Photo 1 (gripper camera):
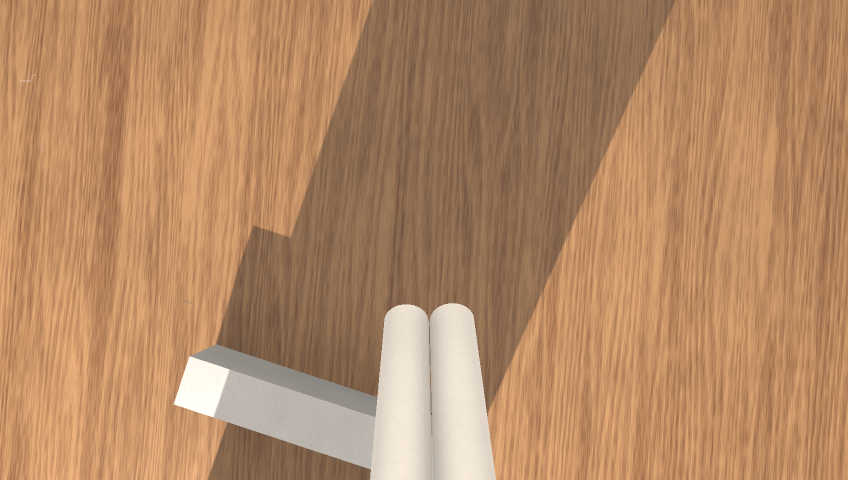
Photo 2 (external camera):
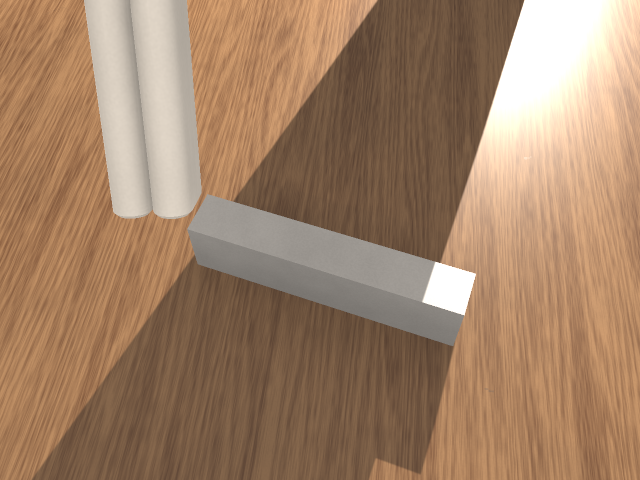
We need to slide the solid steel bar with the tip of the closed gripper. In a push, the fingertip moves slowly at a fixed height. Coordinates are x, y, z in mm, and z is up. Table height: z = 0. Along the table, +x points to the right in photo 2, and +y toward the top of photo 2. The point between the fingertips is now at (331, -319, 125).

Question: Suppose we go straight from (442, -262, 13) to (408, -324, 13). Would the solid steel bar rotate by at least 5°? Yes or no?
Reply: Yes
